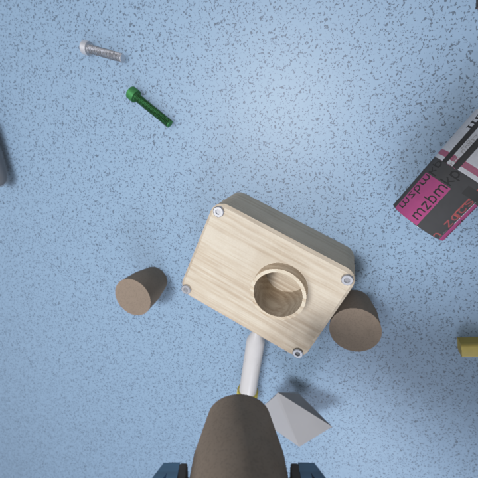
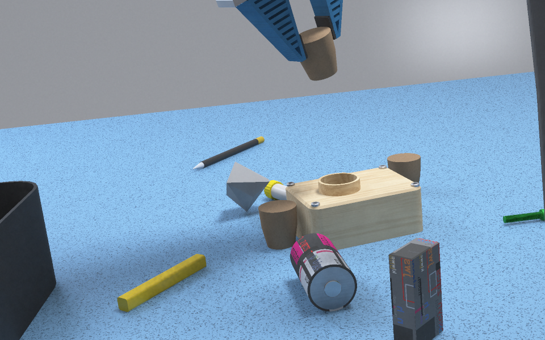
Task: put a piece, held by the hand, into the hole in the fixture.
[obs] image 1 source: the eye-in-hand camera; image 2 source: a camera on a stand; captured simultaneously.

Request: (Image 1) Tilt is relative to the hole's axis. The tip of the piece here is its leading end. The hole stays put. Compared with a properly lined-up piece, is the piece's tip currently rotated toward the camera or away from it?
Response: The tip is rotated 6° away from the camera.
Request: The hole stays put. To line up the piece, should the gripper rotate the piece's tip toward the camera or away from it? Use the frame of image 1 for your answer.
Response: Rotate the tip 6° toward the camera.
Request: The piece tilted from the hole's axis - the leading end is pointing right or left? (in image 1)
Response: left
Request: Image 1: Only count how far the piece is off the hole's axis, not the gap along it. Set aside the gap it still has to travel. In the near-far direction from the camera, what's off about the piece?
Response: It's too far from the camera.
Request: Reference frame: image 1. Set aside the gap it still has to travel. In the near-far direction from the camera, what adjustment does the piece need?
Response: Move it nearer the camera.
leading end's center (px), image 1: (238,418)
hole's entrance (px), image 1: (277,295)
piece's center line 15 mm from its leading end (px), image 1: (238,457)
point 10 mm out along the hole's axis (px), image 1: (274,303)
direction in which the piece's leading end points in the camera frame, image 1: [0.00, -0.32, 0.95]
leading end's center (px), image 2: (323,73)
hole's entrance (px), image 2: (338,178)
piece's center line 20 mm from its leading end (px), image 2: (316,50)
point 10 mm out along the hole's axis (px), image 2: (337,166)
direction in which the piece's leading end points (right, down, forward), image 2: [0.31, 0.84, 0.45]
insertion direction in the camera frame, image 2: [0.10, 0.96, 0.27]
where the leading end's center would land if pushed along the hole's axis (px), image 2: (332,178)
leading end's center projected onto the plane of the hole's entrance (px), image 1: (281,302)
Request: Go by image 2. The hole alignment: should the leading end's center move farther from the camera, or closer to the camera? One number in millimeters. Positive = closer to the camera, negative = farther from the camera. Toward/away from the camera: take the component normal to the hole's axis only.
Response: 1.5
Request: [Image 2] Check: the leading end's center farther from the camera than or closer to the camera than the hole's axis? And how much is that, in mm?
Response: 1.5 mm farther
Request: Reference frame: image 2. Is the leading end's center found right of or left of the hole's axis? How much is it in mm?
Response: 5.3 mm left
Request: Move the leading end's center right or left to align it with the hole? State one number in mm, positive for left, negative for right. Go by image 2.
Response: -5.3
